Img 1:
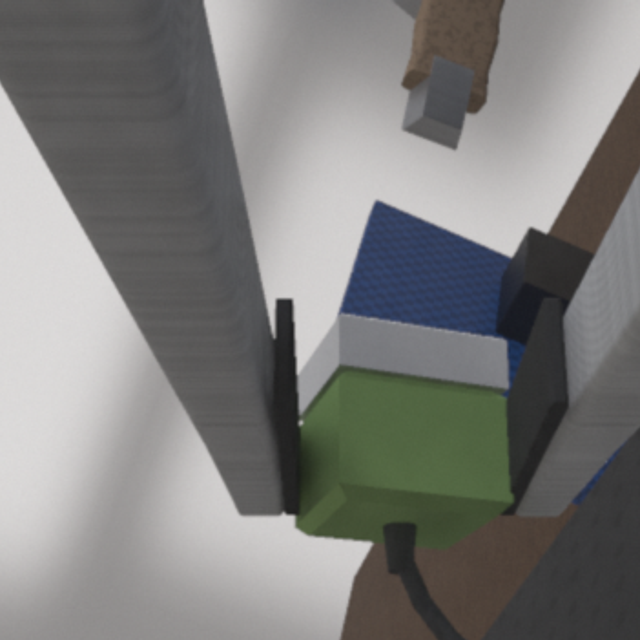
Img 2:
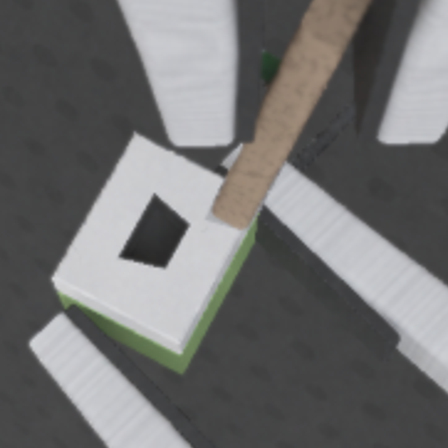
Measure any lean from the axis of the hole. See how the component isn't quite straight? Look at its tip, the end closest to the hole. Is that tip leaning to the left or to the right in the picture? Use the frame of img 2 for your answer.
Left
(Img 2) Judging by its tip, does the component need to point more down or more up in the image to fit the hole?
up
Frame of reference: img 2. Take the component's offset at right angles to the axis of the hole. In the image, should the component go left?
Yes
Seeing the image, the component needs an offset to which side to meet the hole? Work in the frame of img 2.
The left
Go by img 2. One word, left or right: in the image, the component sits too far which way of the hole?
right
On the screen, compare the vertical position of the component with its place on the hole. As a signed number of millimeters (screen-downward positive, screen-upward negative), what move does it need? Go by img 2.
-3.8 mm
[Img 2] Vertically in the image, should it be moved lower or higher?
Higher
